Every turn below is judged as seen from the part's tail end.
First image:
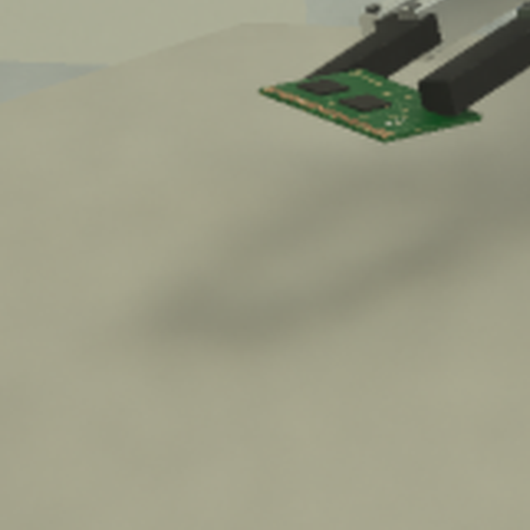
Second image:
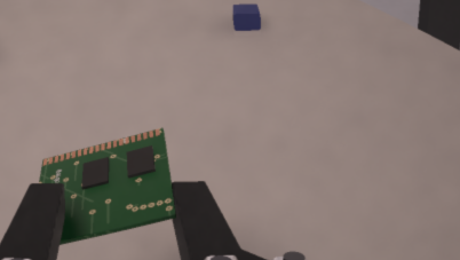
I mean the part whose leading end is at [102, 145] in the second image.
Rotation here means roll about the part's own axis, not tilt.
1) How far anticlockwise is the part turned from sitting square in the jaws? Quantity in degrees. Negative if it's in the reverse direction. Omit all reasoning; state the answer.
17
